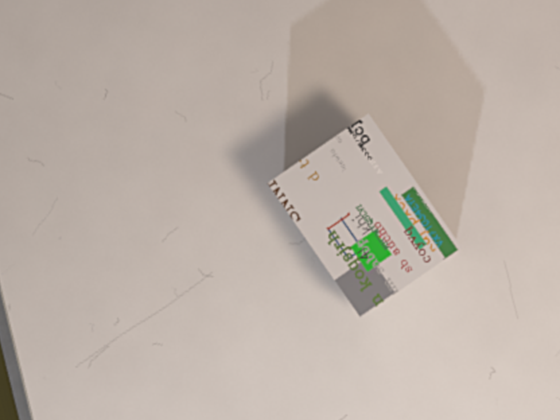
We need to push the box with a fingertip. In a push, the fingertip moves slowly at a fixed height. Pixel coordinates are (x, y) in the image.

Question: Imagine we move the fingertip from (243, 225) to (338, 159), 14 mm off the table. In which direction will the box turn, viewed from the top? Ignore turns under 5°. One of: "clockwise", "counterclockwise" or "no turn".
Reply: clockwise
